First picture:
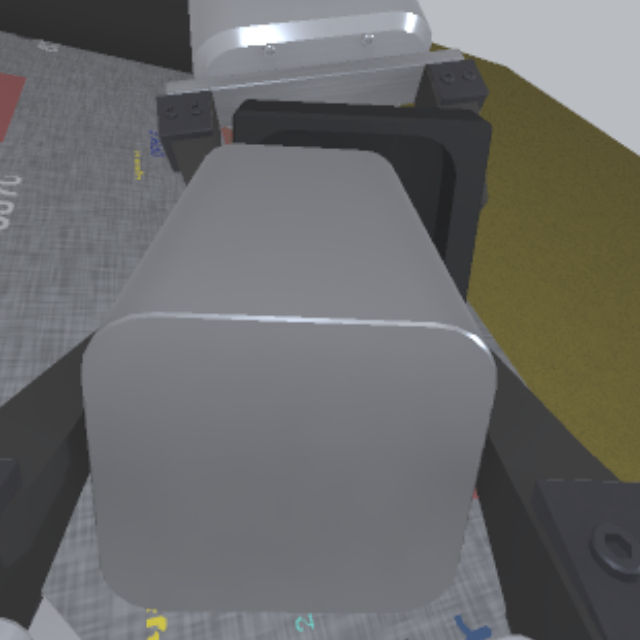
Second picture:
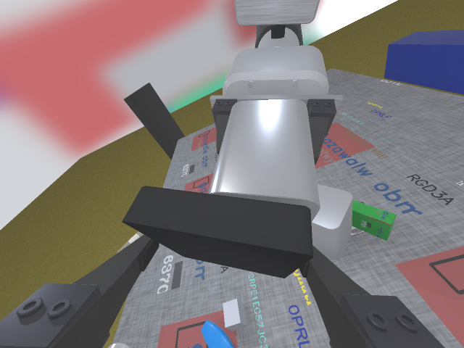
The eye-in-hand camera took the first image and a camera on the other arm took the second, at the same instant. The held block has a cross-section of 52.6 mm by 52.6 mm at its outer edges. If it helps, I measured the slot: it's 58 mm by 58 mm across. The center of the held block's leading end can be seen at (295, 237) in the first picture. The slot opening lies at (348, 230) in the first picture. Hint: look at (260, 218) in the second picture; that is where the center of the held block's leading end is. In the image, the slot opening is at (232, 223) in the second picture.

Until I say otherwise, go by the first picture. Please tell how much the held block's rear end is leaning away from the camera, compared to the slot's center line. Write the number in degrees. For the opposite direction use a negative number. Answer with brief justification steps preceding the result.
If it were straight, the held block would be seen about 27° from end-on
It's seen about 27° from end-on
Its rear end leans 27 - 27 = 0°
So: 0
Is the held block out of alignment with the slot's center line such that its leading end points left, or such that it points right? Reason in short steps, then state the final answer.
Leading end at (295, 237)
50 mm back along its center line: (291, 365)
If it were straight, that would be at (281, 364)
The difference has a component of 9.5 px right
At about 5.55 px/mm, that's 9.5 / 5.55 = 1.7 mm
Its rear end leans asin(1.7 / 50) = 2° that way, so its leading end points left
So: Left
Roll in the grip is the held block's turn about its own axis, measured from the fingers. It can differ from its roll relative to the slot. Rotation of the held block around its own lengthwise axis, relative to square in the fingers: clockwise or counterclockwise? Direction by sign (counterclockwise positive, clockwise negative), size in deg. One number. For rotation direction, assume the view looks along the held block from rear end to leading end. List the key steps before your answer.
Across its leading end, its midline runs from (199, 233) to (389, 241)
Square in the fingers, that would run from (199, 234) to (389, 239)
So it's rolled about 1° clockwise
So: -1
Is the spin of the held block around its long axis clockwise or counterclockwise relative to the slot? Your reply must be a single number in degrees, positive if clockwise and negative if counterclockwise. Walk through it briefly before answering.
Across its leading end, its midline runs from (199, 233) to (389, 241)
Matched to the slot, that would run from (199, 234) to (389, 239)
So it's rolled about 1° clockwise
So: 1
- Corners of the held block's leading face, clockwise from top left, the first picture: (199, 141), (400, 152), (379, 321), (200, 314)
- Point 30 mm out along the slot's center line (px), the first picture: (354, 287)
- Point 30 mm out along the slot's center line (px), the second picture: (241, 178)
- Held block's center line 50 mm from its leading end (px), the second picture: (265, 151)
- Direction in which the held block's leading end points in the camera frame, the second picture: [-0.17, 0.81, -0.56]
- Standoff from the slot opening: 5.4 mm
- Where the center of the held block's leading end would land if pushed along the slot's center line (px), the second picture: (259, 228)
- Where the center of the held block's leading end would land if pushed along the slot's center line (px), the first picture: (296, 228)
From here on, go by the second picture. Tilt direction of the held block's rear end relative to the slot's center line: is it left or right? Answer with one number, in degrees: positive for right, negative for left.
-2
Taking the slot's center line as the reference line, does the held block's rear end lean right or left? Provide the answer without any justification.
Left
